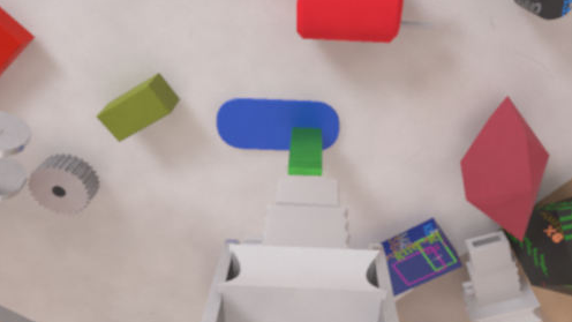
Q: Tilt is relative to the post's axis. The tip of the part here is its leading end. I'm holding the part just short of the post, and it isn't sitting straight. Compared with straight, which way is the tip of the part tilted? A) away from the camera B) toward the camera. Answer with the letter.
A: A

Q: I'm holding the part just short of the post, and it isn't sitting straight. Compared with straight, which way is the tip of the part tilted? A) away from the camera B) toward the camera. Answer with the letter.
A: A

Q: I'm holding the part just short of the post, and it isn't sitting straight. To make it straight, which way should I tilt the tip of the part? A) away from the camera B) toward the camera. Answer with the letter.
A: B

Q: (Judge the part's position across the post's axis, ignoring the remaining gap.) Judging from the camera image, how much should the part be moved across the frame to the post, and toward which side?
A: 1.7 mm toward the left

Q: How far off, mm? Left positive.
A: -1.7 mm

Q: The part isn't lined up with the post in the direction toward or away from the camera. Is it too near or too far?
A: Too near

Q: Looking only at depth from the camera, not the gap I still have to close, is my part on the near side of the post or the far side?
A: It's on the near side.
